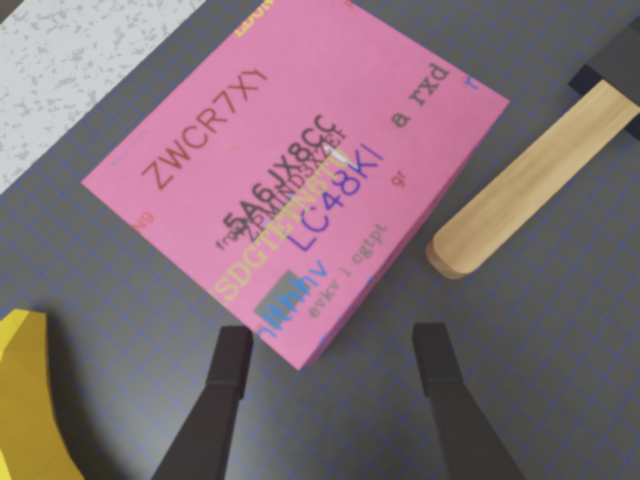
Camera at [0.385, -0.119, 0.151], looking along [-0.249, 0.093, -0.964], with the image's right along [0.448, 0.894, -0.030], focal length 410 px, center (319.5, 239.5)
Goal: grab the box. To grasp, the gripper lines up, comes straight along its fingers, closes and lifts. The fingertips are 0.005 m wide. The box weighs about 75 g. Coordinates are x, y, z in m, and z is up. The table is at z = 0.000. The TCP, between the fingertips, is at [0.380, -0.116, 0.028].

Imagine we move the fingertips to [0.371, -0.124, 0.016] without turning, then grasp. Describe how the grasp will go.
It slips out as the fingers close.

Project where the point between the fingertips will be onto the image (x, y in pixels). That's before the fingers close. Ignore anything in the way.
[299, 317]

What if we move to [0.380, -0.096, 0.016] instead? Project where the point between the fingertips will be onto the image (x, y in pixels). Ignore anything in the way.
[387, 305]

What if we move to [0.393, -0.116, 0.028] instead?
[352, 373]

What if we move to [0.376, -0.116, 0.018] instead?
[326, 321]

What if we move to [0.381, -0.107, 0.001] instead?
[356, 326]
